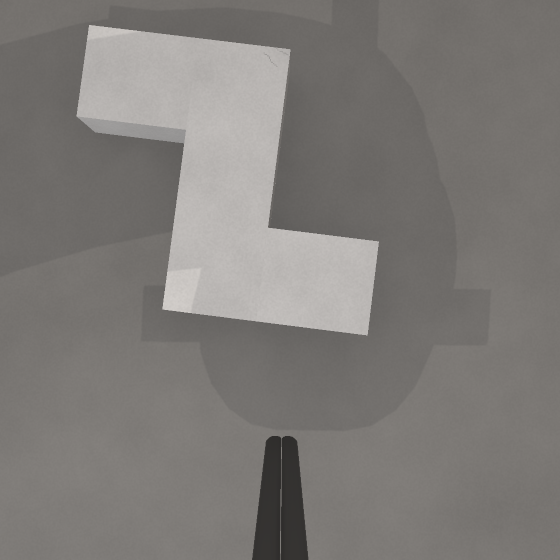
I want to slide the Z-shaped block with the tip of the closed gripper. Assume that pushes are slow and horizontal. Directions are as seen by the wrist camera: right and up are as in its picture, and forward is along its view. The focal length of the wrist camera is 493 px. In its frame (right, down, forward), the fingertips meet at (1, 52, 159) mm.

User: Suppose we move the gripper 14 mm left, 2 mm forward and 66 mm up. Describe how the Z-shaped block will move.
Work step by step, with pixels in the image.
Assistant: The push goes from (281, 440) to (238, 237).
In the image, it goes mostly up.
The center of mass is at (229, 184).
The push's line passes through the center of mass.
Pushing up, through the center of mass, slides it with almost no turn.
Answer: It slides along with almost no turn.

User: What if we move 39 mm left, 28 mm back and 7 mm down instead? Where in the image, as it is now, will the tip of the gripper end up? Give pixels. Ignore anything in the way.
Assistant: (136, 501)

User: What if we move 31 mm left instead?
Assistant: (186, 440)

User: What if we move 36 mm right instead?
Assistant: (393, 440)

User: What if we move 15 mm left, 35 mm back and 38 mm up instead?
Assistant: (222, 334)
